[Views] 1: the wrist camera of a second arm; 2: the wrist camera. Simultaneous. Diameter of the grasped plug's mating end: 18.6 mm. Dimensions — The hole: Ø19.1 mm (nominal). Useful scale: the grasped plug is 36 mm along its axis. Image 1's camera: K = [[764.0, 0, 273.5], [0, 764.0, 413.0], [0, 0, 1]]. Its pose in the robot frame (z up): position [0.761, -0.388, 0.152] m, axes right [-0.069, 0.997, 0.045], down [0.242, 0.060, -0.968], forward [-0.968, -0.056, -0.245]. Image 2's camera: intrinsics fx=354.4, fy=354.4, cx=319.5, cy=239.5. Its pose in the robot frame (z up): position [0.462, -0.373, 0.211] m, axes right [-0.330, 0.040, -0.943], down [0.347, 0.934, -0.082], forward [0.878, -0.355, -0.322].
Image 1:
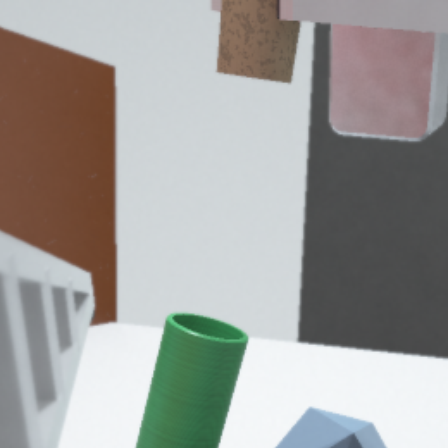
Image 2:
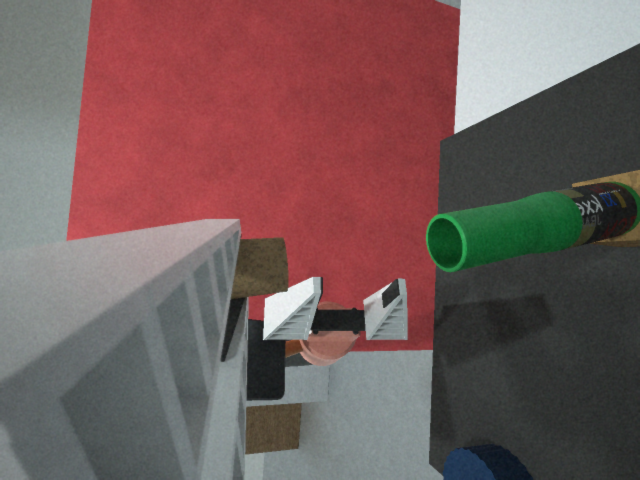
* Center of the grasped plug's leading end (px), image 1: (253, 77)
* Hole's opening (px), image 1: (208, 326)
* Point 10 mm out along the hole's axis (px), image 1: (217, 289)
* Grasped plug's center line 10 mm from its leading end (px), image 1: (259, 30)
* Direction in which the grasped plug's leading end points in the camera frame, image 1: [-0.14, 0.90, 0.40]
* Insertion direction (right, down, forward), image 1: [-0.27, 0.91, 0.32]
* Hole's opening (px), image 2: (444, 243)
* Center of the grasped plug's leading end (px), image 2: (284, 264)
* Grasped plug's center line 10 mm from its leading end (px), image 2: (253, 267)
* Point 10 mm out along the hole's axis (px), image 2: (421, 247)
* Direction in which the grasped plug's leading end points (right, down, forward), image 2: [0.98, -0.07, 0.21]
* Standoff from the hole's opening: 60.7 mm
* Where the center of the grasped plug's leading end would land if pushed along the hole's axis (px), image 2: (438, 234)
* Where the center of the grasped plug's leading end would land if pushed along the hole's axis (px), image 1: (192, 323)
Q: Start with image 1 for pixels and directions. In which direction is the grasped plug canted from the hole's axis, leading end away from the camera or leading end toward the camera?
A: Away
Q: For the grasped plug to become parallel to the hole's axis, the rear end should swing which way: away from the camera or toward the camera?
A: Away
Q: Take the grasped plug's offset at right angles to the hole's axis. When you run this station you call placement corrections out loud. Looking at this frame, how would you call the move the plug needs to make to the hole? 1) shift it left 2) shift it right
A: 2
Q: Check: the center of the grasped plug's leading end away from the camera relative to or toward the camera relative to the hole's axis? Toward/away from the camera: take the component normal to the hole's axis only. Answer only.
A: Toward
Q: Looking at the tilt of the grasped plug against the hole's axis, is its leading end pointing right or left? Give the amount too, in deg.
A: Right, 8 deg
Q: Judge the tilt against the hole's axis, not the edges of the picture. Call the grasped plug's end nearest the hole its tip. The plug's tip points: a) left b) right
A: b
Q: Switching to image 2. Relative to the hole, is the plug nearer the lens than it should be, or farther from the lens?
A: Farther
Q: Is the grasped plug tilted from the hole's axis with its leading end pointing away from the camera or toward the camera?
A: Toward
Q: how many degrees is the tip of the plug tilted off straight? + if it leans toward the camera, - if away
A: +7°
